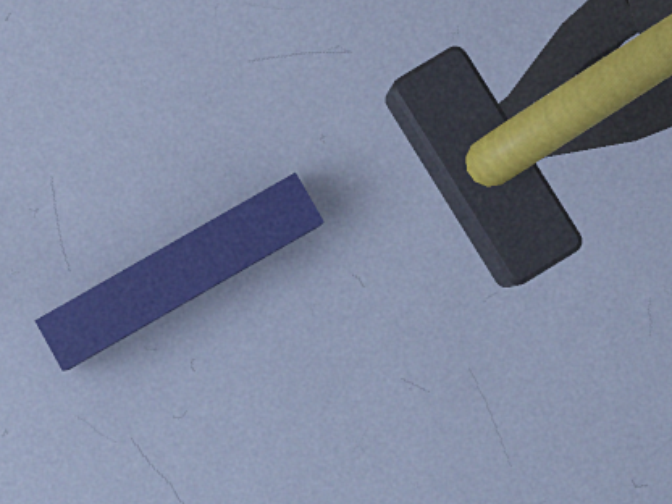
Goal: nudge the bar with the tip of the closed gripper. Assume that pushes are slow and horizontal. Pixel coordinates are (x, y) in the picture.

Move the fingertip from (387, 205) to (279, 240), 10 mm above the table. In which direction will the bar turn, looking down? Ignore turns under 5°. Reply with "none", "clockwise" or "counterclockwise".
none
